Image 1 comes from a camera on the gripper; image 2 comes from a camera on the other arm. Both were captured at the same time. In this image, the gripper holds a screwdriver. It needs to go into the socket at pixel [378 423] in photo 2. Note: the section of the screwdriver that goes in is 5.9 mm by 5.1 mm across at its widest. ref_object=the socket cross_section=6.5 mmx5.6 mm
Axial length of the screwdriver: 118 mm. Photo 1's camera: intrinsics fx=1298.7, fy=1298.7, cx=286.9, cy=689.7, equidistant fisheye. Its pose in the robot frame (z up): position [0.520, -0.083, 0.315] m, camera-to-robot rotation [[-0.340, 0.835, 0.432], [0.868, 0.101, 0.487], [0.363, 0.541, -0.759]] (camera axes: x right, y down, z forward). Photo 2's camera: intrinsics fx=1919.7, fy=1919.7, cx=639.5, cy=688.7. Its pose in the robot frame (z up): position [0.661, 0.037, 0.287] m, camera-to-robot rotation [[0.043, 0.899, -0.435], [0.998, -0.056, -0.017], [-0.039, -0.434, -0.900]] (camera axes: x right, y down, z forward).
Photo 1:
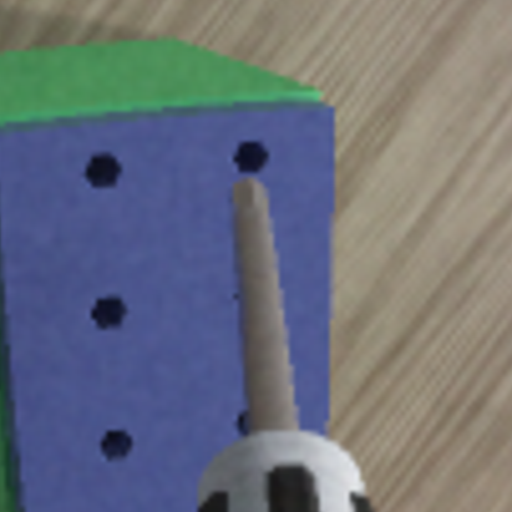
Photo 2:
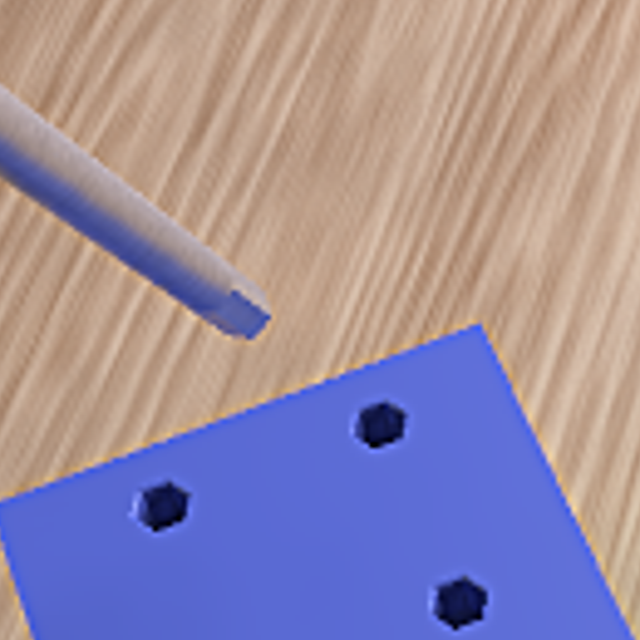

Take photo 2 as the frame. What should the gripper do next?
Tilt the screwdriver's tail end 15° right and 15° to the far side, pivoting on its tip. Twist it 22° clockwise, as seen from its tail end. Shift the screwdriver 9.7 mm right. Then slide it straight in.
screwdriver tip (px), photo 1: [247, 192]
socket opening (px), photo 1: [250, 157]
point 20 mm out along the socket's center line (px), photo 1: [293, 181]
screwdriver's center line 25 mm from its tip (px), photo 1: [256, 273]
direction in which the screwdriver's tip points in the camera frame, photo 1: [-0.07, -0.75, 0.66]
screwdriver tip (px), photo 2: [247, 314]
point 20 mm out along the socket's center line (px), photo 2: [347, 317]
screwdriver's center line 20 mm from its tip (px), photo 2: [159, 249]
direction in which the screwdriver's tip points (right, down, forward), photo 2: [0.20, 0.11, 0.97]
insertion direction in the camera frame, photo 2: [0.04, 0.43, 0.90]
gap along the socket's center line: 25.8 mm
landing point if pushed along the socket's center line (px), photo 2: [297, 452]
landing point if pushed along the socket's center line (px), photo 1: [196, 160]
